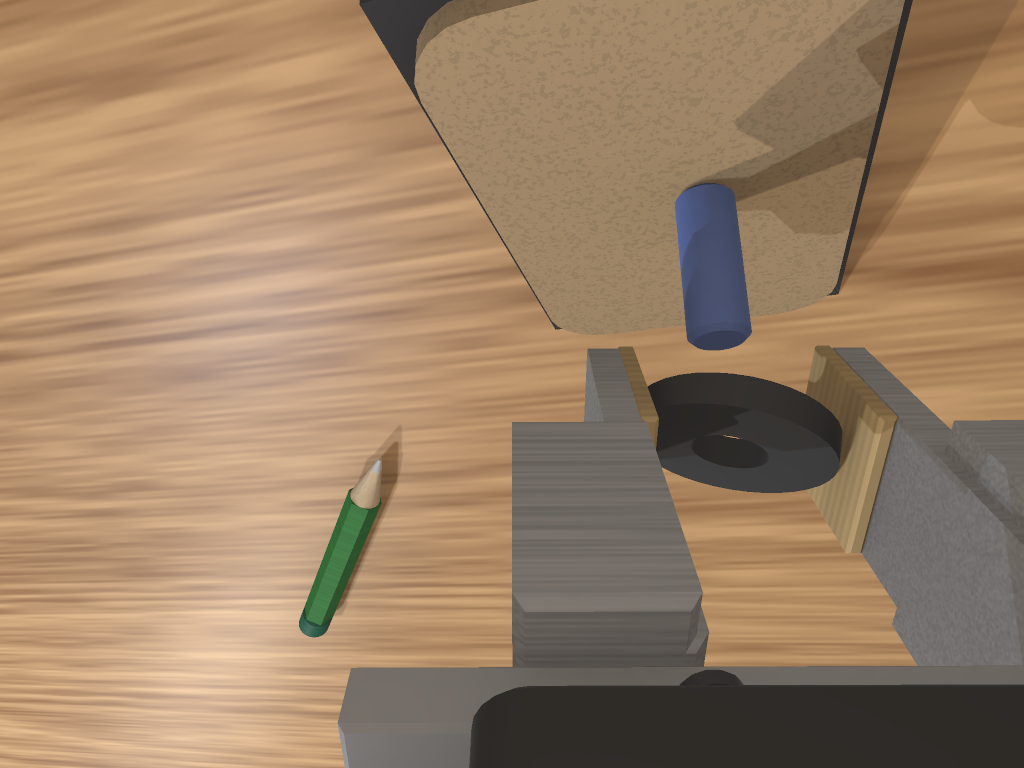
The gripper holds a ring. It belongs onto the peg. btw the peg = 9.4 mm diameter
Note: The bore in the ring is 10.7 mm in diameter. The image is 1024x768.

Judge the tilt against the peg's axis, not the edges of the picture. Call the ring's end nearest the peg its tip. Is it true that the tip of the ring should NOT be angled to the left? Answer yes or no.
no

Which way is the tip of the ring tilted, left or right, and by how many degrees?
Right, 14 degrees

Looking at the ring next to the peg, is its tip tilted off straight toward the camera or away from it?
Its tip is tilted off away from the camera.

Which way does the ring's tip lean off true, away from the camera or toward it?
Away
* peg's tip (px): [719, 340]
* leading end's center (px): [734, 422]
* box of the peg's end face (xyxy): [693, 330, 745, 350]
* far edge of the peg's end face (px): [720, 350]
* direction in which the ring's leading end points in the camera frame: [0.28, -0.86, 0.42]
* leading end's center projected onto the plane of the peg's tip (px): [725, 340]
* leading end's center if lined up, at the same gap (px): [728, 422]
